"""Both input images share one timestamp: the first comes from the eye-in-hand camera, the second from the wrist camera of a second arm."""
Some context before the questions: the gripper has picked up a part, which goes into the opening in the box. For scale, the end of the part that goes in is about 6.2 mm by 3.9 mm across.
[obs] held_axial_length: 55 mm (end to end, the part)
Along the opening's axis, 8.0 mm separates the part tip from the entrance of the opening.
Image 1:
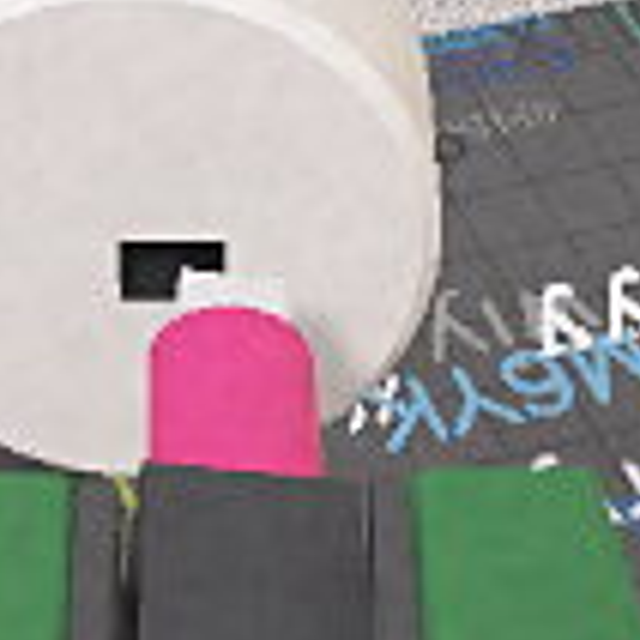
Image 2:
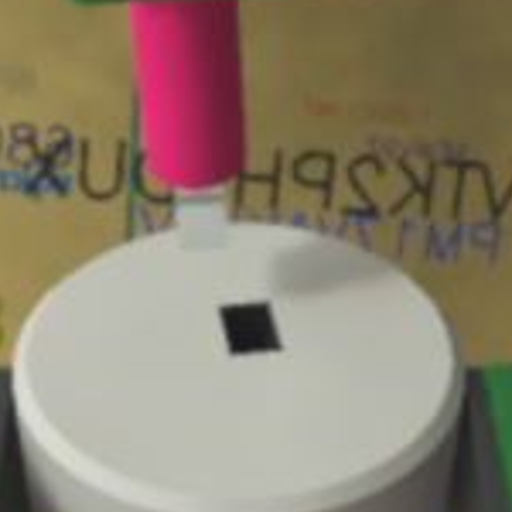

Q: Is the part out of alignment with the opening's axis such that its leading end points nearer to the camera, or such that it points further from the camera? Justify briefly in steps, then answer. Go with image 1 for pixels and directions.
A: Leading end at [227, 300]
20 mm back along its center line: [236, 500]
If it were straight, that would be at [222, 516]
The difference has a component of 16.2 px nearer to the camera
At about 14.25 px/mm, that's 16.2 / 14.25 = 1.1 mm
Its rear end leans asin(1.1 / 20) = 3° that way, so its leading end points further from the camera
Final answer: further
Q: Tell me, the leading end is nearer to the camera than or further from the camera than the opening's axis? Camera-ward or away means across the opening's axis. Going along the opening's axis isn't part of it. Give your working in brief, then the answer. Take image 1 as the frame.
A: Image 1: leading end at [227, 300], opening at [173, 271]
Image 2: leading end at [203, 230], opening at [249, 327]
Let g be the gap along the axis, d the offset away from image 1's camera, and s the offset to the right in image 1
s ≈ 3.4 mm
In image 1 it looks 1.6 mm out along the axis: 0.57 g + 0.82 d - 0.02 s = 1.6
In image 2 it looks 8.1 mm out along the axis: 0.78 g + 0.08 d + 0.63 s = 8.1
Solving: g = 8.0 mm, d = -3.5 mm
Final answer: nearer
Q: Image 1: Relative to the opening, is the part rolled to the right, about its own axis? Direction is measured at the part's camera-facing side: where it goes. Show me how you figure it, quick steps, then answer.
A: Across its leading end, its midline runs from [176, 295] to [278, 306]
Matched to the opening, that would run from [176, 302] to [279, 299]
So it's rolled about 9° to the right
Final answer: yes
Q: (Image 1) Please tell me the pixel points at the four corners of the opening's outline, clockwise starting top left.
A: [118, 242], [225, 242], [226, 299], [121, 299]
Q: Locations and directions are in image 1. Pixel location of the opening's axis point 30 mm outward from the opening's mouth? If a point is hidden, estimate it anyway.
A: [156, 587]
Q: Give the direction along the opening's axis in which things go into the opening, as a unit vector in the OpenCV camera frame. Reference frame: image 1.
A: [0.03, -0.67, 0.74]
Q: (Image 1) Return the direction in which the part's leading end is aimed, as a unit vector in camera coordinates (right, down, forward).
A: [-0.01, -0.63, 0.78]
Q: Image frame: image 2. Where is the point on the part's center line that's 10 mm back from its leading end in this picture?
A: [194, 123]
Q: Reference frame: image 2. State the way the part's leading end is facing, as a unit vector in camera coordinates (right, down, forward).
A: [0.06, 0.74, 0.67]
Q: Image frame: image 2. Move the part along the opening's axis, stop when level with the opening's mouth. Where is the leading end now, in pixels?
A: [204, 305]
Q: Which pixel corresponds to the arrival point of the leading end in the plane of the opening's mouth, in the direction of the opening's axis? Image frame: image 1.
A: [229, 225]
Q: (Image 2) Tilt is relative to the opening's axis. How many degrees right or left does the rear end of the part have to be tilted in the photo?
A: 3° right.
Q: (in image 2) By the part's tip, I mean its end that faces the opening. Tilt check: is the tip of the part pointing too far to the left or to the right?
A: right
